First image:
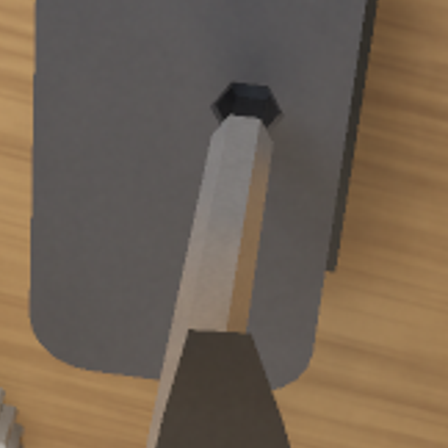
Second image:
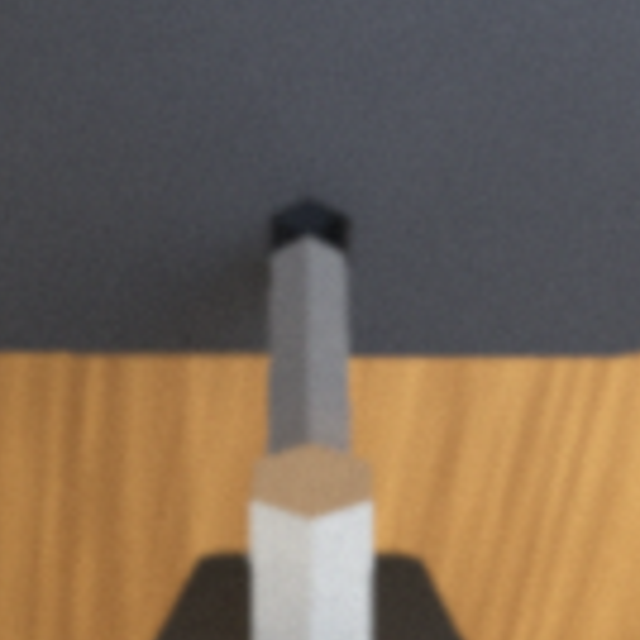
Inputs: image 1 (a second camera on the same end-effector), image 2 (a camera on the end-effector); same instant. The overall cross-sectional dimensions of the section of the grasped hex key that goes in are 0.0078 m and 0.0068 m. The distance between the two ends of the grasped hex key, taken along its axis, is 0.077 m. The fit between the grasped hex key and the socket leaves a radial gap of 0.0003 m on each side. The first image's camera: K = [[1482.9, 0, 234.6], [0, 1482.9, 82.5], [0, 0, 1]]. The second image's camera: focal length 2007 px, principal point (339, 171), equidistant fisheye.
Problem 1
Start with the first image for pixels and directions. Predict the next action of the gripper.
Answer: It's lined up and straight, so push it straight in.
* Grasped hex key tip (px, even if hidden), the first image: (242, 137)
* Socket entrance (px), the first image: (247, 111)
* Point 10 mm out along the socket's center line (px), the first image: (239, 153)
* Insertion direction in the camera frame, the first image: [0.10, -0.51, 0.85]
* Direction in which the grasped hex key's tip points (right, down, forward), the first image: [0.10, -0.51, 0.86]
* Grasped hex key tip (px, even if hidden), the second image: (308, 271)
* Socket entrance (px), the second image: (308, 240)
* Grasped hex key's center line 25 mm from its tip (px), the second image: (308, 411)
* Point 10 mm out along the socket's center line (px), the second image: (308, 290)
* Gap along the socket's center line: 6.2 mm
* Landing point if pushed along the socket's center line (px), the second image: (308, 240)
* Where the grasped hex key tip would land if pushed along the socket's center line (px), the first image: (247, 111)
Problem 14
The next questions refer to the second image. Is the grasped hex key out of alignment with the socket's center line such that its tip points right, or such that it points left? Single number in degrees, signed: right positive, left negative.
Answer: 0
